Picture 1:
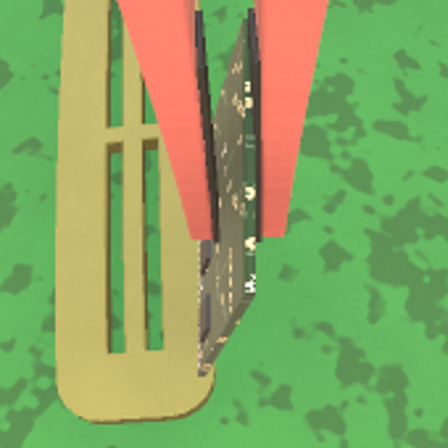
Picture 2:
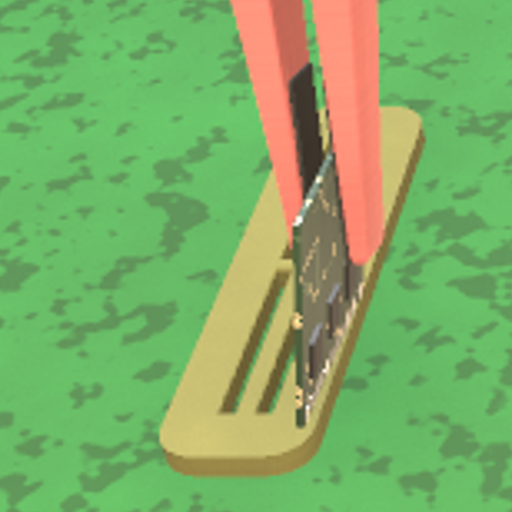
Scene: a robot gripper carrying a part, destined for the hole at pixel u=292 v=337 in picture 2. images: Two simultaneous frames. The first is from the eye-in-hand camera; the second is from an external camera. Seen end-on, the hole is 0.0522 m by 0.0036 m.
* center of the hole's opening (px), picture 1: (151, 237)
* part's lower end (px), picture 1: (202, 264)
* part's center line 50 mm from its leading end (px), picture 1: (246, 148)
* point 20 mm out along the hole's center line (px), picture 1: (137, 198)
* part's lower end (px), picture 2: (331, 356)
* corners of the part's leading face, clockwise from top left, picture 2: (356, 289), (363, 290), (304, 427), (296, 426)
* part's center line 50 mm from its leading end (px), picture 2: (330, 165)
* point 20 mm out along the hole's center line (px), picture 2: (273, 264)
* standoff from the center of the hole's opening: 0.8 mm
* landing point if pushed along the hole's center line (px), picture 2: (332, 359)
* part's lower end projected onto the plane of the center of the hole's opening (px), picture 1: (203, 266)

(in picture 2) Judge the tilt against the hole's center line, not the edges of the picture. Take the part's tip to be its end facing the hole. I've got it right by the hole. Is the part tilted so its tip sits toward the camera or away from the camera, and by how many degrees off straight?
Tip away from the camera, 4°

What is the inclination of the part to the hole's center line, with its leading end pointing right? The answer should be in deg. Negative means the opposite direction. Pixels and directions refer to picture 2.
-10

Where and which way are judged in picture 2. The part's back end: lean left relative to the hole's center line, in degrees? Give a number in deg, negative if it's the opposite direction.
-10

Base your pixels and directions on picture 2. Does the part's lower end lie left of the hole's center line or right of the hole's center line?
right

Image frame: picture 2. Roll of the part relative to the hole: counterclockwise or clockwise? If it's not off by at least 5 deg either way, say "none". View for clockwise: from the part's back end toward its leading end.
none

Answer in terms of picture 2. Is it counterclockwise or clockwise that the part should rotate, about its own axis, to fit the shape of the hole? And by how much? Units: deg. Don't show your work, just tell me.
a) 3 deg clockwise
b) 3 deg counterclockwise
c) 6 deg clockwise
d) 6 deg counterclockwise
b

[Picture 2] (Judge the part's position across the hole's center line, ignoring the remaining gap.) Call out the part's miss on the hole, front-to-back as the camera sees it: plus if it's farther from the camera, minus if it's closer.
-11.0 mm
